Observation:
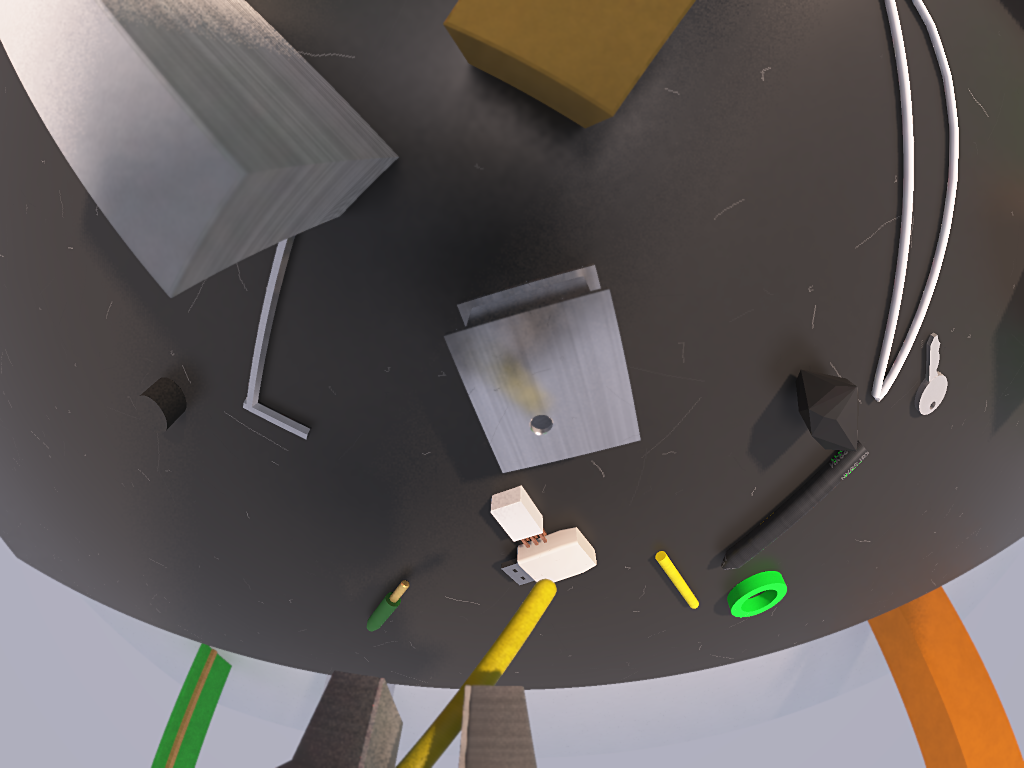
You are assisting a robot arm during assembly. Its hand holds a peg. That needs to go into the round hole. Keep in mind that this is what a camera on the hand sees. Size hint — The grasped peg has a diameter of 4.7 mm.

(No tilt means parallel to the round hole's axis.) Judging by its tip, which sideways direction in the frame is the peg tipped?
Right
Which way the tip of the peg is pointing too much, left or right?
It points too much to the right.
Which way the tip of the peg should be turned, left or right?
It should be turned to the left.
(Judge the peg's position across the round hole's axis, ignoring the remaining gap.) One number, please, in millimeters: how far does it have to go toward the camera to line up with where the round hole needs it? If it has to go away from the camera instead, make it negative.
+18 mm
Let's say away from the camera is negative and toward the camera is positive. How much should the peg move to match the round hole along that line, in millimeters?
+18 mm
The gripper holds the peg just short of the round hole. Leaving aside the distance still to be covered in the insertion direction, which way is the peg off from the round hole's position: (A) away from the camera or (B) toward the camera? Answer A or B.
A
